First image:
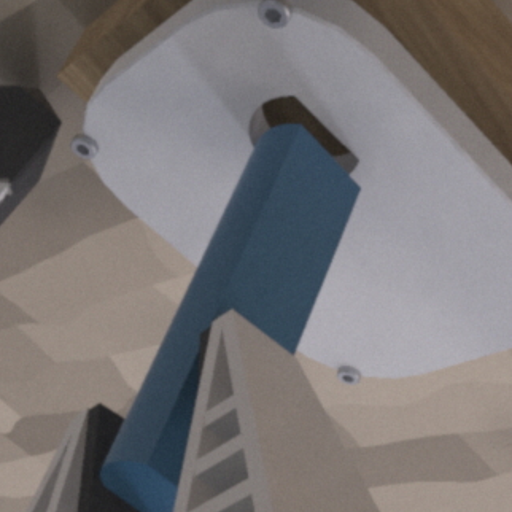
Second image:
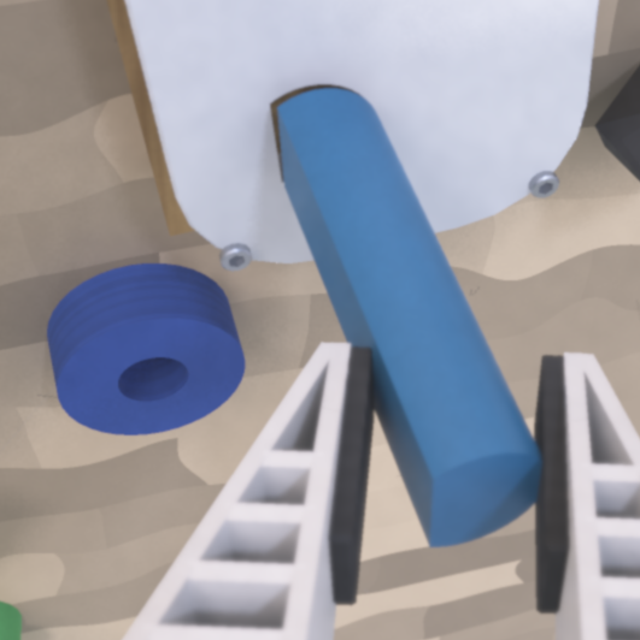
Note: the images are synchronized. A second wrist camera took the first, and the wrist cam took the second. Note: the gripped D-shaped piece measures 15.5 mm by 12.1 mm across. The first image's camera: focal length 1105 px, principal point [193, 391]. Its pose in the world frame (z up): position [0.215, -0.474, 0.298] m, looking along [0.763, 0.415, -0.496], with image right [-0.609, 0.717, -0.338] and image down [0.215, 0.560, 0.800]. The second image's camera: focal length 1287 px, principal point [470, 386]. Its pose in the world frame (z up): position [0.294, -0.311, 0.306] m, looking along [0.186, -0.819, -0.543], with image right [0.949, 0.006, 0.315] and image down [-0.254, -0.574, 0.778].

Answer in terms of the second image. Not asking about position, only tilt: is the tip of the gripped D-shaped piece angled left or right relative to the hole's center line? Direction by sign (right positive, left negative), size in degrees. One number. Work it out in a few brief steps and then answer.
Tip at [317, 140]
50 mm back along its center line: [466, 483]
If it were straight, that would be at [446, 489]
The difference has a component of 20.6 px right
At about 10.35 px/mm, that's 20.6 / 10.35 = 2.0 mm
Its rear end leans asin(2.0 / 50) = 2° that way, so its tip points left
So: -2
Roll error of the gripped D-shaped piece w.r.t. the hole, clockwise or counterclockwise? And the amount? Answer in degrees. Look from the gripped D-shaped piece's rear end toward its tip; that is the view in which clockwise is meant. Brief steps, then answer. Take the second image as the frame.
Across its tip, its midline runs from [267, 151] to [366, 130]
Matched to the hole, that would run from [267, 153] to [366, 128]
So it's rolled about 3° clockwise
So: 3° clockwise
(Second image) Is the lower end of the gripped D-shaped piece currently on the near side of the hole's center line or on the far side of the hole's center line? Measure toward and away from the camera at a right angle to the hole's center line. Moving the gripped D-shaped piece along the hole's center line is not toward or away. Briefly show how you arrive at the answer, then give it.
The second image: tip at [317, 140], hole at [313, 136]
The first image: tip at [308, 167], hole at [304, 141]
Let g be the gap along the axis, d the offset away from the second image's camera, and s the offset to the right in the second image
s ≈ 0.3 mm
In the second image it looks 0.7 mm out along the axis: 0.7 g + 0.71 d = 0.7
In the first image it looks 2.9 mm out along the axis: 0.72 g - 0.23 d + 0.65 s = 2.9
Solving: g = 3.1 mm, d = -2.1 mm
So: Near side
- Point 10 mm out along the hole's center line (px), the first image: [282, 194]
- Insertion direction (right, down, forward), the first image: [0.34, -0.80, 0.50]
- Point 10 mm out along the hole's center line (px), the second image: [334, 194]
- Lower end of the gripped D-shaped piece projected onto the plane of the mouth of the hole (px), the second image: [311, 123]
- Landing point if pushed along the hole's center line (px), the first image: [314, 151]
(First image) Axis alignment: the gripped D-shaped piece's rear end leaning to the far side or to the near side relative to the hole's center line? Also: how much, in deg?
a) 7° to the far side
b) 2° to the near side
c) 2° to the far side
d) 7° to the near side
c
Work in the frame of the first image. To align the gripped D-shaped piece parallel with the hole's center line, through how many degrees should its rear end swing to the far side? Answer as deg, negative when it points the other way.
-2
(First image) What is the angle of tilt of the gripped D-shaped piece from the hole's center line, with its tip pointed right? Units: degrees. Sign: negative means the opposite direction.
1
